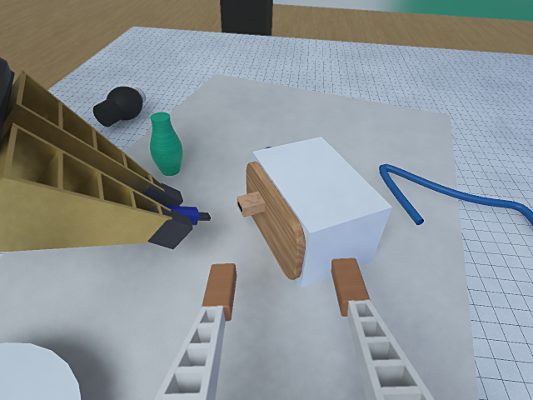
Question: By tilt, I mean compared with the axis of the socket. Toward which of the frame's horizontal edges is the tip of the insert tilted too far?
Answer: Toward the bottom edge

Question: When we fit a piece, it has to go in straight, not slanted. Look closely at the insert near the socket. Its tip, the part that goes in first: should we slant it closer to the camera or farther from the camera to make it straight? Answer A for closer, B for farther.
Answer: A
